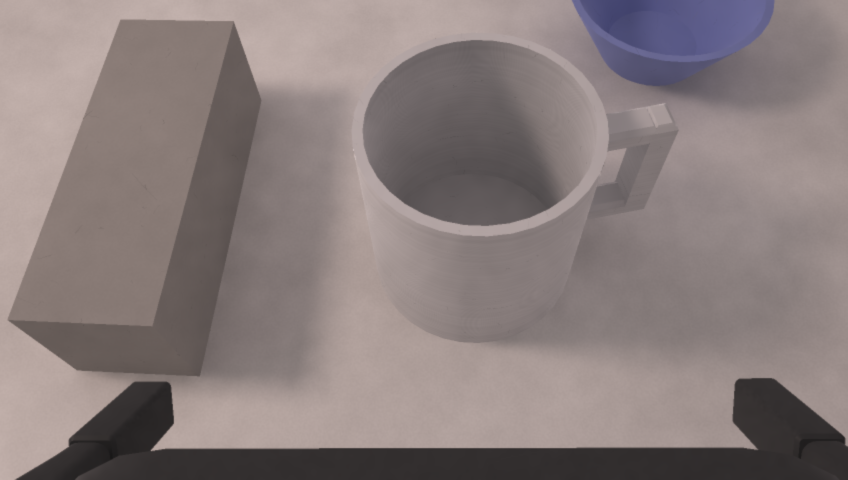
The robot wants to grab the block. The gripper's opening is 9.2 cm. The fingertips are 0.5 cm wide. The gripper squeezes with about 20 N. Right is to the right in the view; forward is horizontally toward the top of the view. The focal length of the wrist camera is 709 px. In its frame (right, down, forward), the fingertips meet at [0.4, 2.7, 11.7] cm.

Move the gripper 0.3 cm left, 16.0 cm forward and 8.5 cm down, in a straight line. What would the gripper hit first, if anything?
The mug

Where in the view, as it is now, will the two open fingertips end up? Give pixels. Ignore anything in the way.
[315, 58] and [557, 53]

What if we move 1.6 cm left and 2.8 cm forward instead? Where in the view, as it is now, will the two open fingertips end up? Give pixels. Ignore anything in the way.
[112, 258] and [609, 253]

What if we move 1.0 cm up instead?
[151, 384] and [755, 381]

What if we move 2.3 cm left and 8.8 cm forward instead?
[142, 25] and [545, 16]

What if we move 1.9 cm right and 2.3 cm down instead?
[309, 437] and [789, 435]

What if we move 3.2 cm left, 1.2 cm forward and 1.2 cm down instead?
[43, 359] and [525, 356]

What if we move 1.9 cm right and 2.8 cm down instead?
[315, 443] and [781, 442]
